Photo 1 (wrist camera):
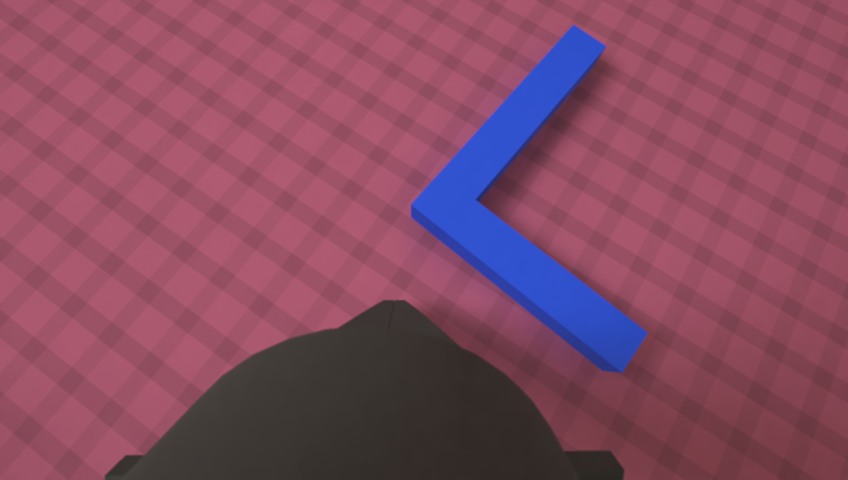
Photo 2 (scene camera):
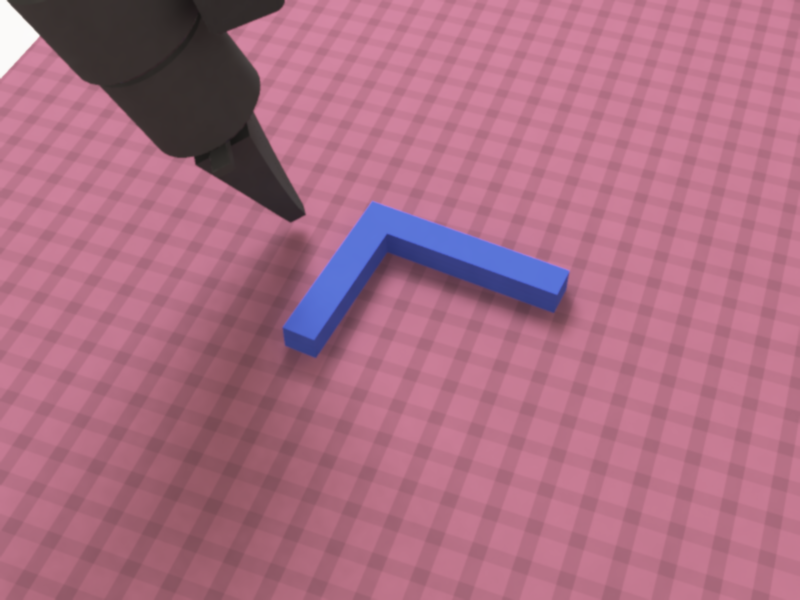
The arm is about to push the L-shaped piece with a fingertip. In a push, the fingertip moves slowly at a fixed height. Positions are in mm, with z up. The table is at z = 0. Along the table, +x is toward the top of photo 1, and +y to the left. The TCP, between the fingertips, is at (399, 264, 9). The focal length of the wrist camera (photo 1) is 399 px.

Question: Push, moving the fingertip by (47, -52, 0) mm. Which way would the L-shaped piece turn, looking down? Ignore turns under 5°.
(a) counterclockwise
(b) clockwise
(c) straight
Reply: c

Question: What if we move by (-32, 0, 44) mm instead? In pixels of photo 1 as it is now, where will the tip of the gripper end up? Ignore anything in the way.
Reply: (386, 408)
